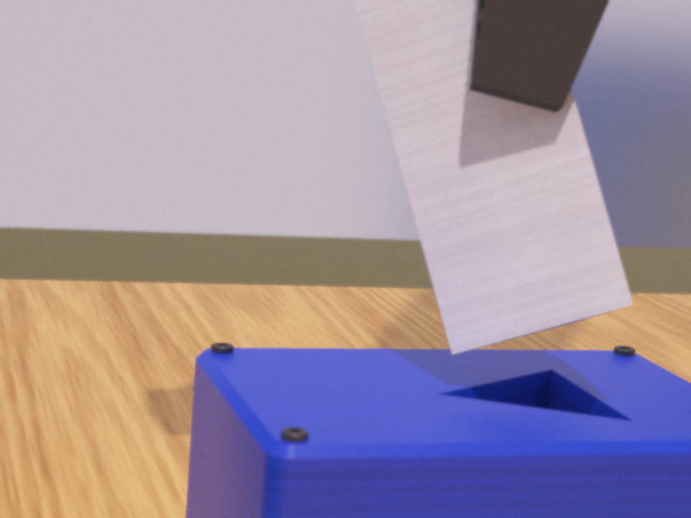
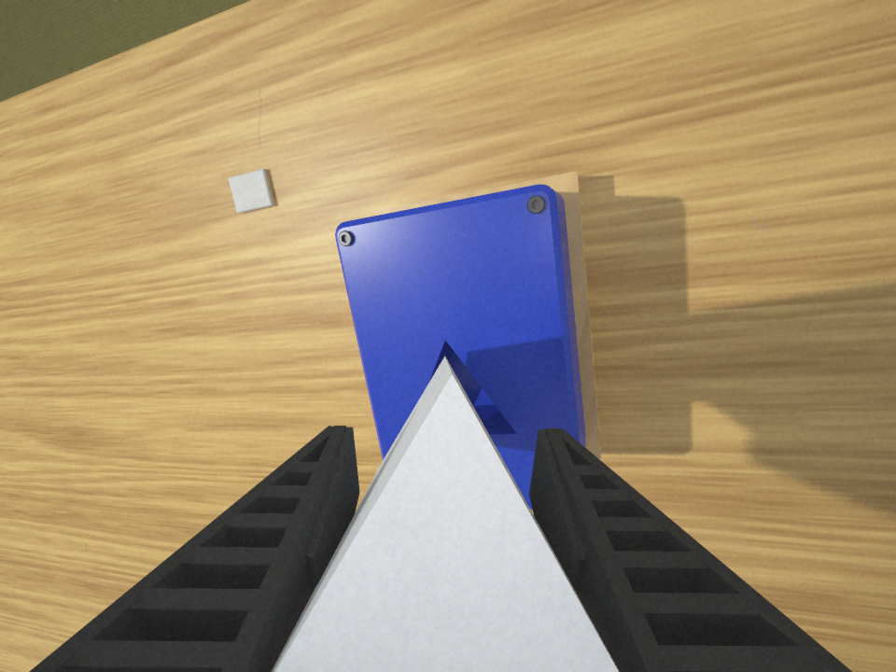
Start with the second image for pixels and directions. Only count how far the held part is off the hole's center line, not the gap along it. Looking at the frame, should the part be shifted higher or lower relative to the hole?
Higher
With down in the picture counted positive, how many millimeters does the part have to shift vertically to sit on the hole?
-2 mm
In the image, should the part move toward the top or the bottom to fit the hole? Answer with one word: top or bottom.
top
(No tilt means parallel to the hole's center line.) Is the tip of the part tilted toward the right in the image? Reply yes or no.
no
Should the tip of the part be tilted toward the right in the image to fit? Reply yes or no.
yes
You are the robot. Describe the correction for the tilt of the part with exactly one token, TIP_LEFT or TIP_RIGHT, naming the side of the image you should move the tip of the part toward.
TIP_RIGHT
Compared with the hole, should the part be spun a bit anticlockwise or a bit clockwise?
anticlockwise
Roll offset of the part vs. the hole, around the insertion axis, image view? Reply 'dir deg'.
cw 7.6
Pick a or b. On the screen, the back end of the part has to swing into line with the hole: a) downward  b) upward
a
